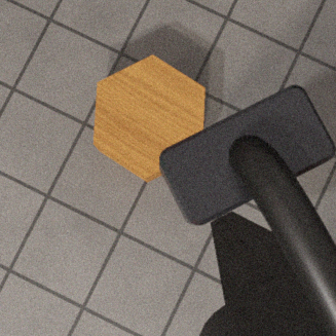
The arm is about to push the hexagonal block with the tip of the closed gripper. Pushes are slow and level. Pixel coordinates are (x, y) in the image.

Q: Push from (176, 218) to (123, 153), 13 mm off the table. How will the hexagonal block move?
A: It slides, and turns clockwise by about 20° (seen from above).
